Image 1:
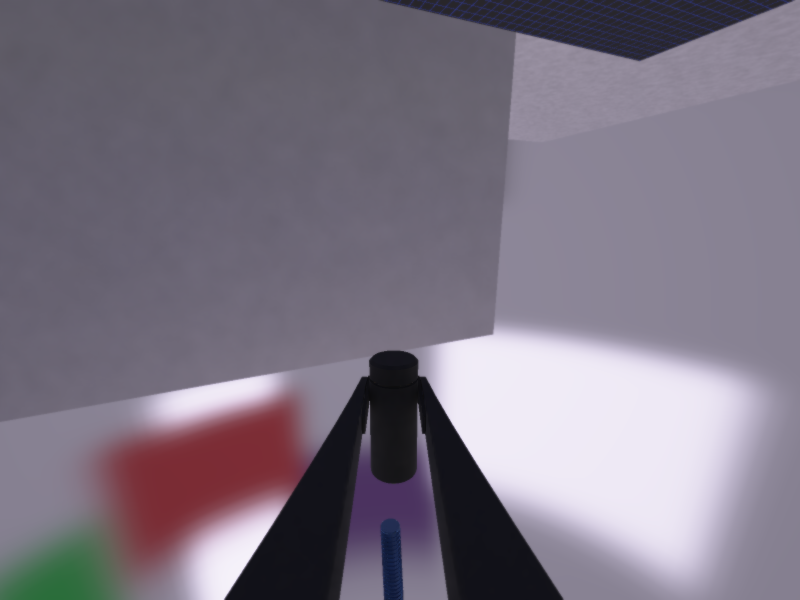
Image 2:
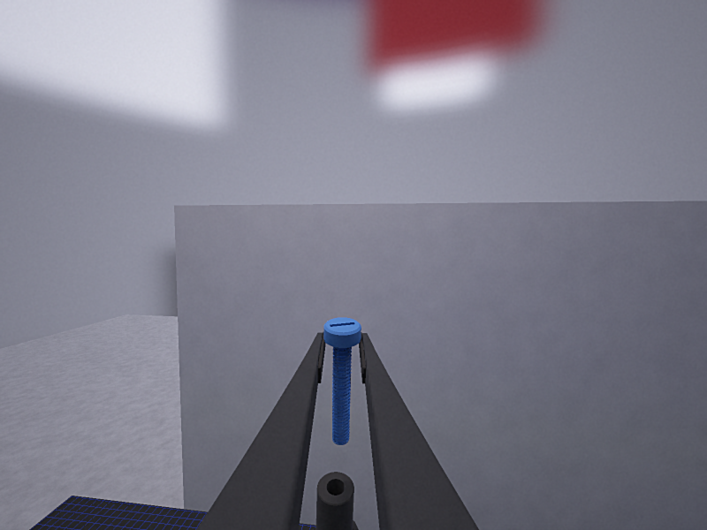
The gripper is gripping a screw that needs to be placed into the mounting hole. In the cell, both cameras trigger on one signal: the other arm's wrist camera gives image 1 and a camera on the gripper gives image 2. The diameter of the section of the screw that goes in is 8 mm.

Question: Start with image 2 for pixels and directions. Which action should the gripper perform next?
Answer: Swing the screw's rear end 6.0° to the far side, pivoting on its tip. Shift the screw 1.5 mm left. Then guide it straight in.
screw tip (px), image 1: [390, 525]
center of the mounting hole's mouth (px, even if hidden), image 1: [393, 467]
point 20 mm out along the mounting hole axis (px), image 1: [393, 513]
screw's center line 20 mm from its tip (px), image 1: [392, 572]
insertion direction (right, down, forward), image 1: [0.00, -0.98, -0.19]
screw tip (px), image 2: [340, 438]
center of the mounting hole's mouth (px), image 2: [335, 486]
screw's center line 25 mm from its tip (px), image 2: [341, 390]
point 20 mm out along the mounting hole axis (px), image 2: [337, 448]
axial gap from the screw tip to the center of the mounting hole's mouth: 24.9 mm
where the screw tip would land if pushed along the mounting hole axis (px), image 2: [338, 487]
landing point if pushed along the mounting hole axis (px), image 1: [390, 468]
